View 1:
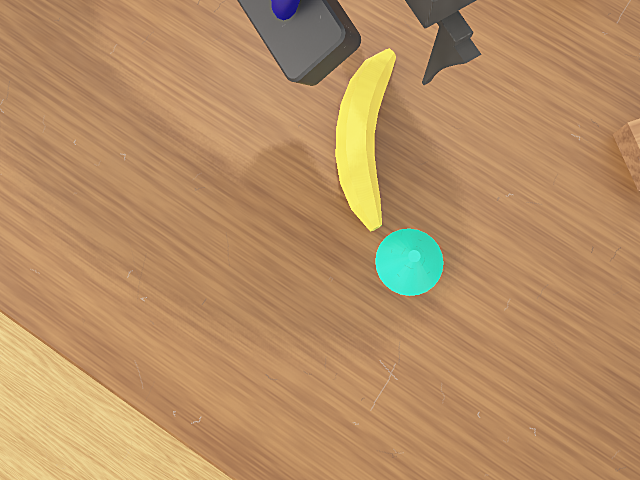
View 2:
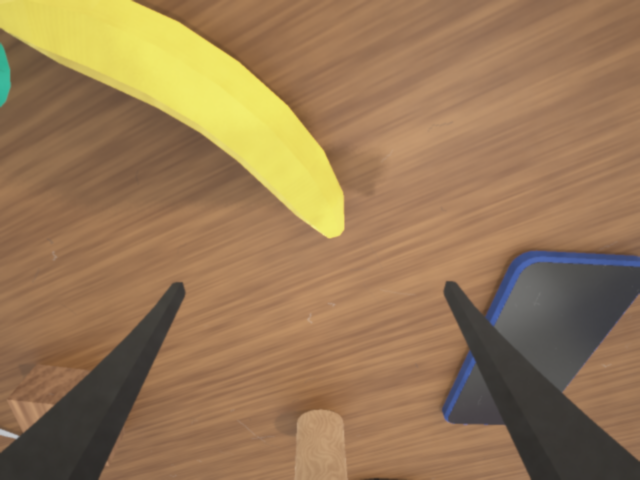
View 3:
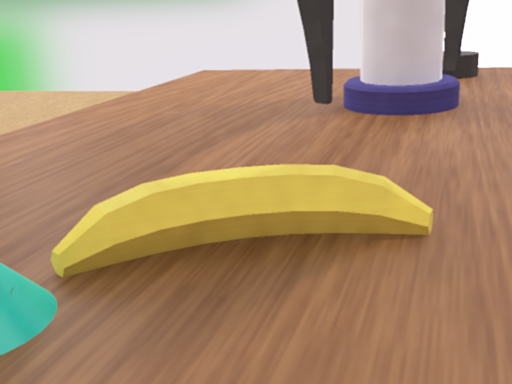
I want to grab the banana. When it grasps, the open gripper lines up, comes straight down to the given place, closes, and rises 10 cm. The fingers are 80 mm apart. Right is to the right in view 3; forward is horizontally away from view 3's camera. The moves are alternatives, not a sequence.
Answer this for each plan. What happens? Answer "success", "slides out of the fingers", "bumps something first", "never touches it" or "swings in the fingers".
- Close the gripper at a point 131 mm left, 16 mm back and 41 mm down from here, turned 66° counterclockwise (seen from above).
never touches it
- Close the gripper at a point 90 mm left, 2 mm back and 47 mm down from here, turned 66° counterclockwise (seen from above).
success
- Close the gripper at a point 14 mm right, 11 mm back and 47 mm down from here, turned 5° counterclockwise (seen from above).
never touches it
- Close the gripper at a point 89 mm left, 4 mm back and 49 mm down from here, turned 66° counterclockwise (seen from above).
success
